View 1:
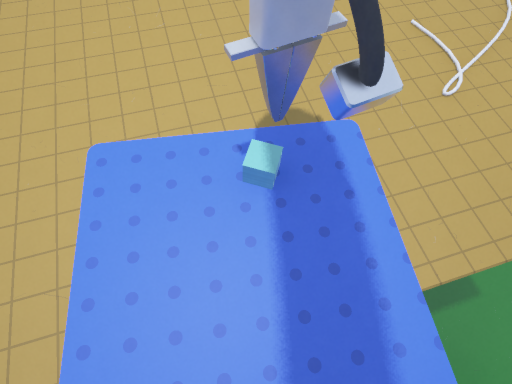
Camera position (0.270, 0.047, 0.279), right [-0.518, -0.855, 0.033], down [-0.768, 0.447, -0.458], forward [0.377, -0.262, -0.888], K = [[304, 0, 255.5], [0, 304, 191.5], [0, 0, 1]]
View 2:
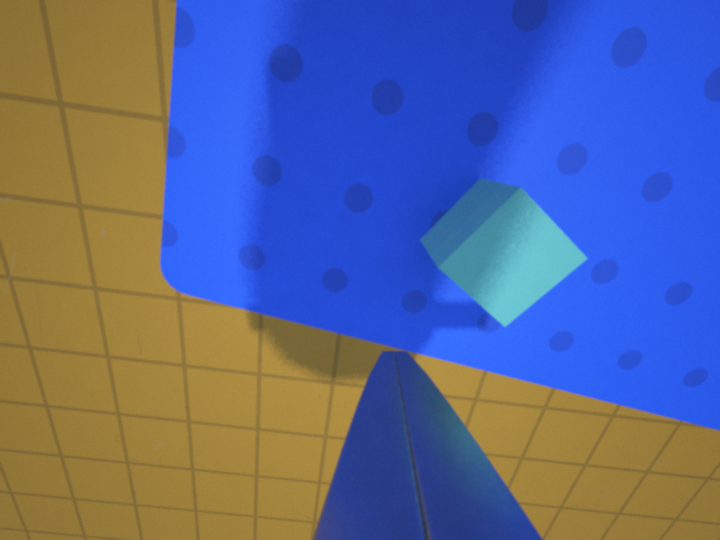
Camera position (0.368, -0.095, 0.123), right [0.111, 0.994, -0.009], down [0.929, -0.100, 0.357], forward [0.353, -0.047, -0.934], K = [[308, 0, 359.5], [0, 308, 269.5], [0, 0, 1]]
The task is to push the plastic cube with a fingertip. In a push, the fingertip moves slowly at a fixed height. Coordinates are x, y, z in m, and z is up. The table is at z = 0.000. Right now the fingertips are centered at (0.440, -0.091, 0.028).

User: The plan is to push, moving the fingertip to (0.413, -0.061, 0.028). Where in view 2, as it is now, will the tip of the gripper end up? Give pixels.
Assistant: (478, 284)

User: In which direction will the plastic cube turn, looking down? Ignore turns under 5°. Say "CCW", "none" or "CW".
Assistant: none

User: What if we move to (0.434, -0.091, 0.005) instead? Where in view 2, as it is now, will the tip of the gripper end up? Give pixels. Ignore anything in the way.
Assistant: (387, 314)

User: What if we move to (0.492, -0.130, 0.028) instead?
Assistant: (312, 465)

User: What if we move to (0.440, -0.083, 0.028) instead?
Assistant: (415, 358)

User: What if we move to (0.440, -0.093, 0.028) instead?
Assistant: (389, 360)

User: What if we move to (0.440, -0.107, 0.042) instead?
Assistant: (350, 390)

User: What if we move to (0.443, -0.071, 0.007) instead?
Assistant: (435, 330)
